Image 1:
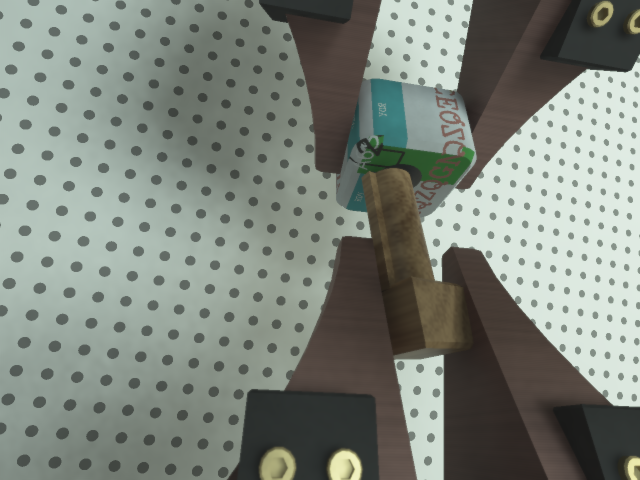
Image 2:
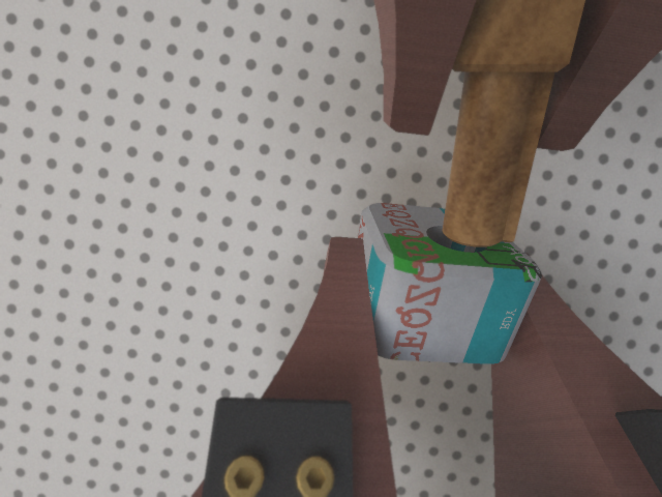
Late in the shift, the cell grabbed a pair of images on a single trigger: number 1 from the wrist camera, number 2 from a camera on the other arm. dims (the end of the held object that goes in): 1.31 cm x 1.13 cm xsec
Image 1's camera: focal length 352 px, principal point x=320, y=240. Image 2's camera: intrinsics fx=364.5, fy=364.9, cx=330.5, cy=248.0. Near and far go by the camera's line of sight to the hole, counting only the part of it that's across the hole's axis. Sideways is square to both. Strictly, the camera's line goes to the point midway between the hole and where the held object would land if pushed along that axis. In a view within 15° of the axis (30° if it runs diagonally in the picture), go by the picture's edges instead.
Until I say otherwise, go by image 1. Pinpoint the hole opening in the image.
x=398, y=179
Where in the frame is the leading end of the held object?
x=387, y=180
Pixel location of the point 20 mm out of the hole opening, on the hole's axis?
x=404, y=248
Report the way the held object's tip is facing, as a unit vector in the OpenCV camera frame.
[-0.09, -0.90, 0.43]
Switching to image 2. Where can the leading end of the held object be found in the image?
x=471, y=236
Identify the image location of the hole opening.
x=456, y=238
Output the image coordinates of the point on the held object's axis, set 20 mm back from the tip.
x=490, y=130
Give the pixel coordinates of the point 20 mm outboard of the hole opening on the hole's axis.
x=488, y=134
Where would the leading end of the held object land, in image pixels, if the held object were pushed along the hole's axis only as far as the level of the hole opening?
x=470, y=239
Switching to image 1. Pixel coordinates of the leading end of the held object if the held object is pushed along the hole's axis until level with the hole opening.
x=387, y=177
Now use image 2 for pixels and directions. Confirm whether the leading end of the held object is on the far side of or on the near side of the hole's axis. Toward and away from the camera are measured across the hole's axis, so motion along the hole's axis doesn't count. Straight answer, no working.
Far side
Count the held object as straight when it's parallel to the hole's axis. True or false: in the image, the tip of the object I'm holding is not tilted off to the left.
True
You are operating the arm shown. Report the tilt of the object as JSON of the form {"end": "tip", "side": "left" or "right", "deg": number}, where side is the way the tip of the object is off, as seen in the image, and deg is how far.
{"end": "tip", "side": "right", "deg": 7}
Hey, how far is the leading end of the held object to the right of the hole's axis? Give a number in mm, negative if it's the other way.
2.6
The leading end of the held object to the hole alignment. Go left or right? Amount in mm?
2.6 mm left
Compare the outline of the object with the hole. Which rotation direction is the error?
Clockwise
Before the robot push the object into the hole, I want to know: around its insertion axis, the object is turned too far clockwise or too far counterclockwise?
Too far clockwise
